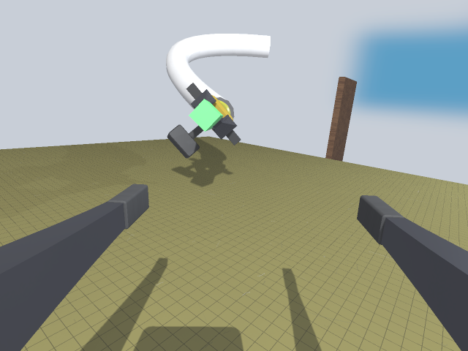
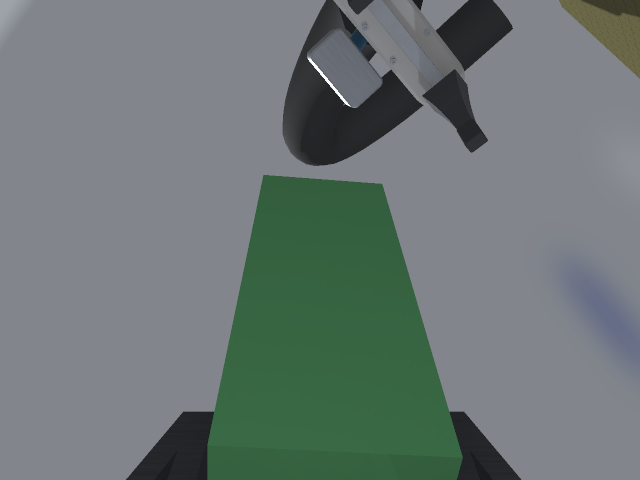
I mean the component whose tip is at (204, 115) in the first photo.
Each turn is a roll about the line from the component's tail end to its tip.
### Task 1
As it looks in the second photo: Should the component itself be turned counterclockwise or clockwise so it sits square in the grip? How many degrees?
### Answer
Counterclockwise, 5°
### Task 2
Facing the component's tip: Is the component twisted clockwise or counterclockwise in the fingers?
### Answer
Counterclockwise
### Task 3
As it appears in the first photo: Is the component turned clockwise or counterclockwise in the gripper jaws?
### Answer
Counterclockwise
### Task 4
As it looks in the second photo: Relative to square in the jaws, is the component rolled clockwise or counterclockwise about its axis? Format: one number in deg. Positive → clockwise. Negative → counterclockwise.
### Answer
5
